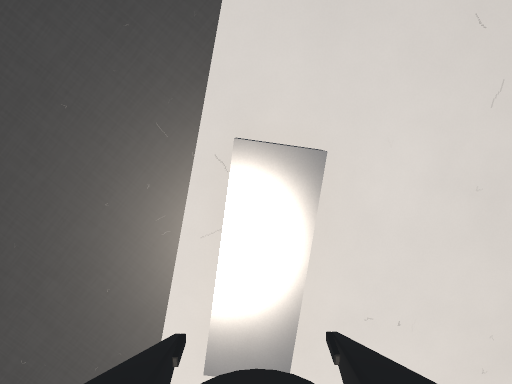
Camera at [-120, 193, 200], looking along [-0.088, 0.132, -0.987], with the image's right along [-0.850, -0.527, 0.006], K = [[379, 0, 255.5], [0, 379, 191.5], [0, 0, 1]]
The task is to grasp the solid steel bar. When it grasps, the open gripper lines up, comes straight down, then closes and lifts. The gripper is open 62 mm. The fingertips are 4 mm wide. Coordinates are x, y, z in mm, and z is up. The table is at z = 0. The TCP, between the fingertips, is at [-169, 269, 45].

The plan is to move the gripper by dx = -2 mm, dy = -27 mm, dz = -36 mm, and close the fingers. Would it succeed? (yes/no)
no
